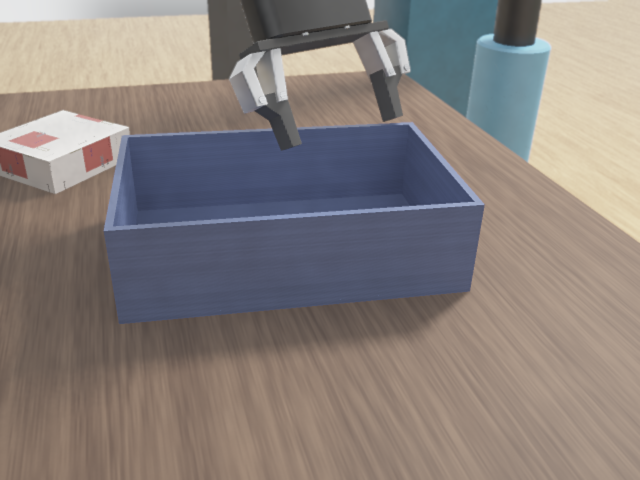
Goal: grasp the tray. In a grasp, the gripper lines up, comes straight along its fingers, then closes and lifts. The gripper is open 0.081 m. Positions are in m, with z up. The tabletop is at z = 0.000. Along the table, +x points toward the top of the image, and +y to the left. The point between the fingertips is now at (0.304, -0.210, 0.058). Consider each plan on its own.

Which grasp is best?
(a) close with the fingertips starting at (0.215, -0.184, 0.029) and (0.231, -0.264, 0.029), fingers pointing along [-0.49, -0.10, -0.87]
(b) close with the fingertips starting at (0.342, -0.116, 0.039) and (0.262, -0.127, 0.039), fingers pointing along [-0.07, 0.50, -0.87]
(b)

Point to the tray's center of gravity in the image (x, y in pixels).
(286, 221)

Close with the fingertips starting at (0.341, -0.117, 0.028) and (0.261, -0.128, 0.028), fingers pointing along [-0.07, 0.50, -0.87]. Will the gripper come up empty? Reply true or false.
false

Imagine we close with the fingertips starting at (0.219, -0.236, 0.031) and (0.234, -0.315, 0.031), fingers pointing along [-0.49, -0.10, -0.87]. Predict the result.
It's held firmly, and lifts cleanly.

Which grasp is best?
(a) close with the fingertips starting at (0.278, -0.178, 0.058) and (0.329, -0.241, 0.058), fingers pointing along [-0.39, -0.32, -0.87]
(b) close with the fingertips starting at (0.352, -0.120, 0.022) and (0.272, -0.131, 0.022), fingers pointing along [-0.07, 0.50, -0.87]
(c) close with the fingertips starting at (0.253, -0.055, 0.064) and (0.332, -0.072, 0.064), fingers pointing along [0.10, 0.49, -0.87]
(b)

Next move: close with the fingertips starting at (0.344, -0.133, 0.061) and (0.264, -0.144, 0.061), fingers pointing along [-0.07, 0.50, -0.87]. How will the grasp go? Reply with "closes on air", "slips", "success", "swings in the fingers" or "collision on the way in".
closes on air

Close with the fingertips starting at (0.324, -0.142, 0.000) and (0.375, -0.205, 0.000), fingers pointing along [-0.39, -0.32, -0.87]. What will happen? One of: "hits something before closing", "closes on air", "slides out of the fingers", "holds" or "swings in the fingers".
hits something before closing

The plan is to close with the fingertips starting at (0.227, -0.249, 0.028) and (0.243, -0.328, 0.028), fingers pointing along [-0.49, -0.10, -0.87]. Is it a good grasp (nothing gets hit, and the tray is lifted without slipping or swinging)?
Yes.

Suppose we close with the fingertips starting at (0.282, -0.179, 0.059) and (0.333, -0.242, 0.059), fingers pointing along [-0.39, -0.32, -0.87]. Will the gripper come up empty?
Yes

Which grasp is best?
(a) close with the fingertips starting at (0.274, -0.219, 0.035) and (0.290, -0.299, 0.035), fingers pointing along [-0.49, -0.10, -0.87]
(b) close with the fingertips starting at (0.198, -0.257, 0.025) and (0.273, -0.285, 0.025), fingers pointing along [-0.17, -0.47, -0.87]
(a)
